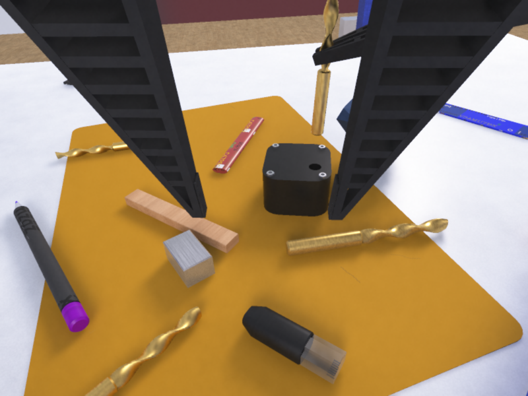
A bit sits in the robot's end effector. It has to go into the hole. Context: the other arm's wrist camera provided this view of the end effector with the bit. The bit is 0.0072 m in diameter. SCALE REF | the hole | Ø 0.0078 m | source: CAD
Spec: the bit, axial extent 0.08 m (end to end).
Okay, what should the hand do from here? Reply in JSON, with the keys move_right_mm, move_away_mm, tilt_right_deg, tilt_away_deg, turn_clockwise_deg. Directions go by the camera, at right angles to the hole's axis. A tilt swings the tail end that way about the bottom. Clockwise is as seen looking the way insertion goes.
{"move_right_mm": 0.1, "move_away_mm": 1.5, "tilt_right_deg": -3, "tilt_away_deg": -2, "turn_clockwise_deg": 0}
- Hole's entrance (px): (315, 166)
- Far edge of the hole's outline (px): (315, 163)
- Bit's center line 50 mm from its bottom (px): (327, 41)
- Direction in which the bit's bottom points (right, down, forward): [-0.02, 0.81, 0.58]
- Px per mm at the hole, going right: 1.6
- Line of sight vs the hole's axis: 57.8°
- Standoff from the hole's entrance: 0.024 m
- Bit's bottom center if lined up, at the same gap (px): (317, 132)
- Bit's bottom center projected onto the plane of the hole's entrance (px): (314, 168)
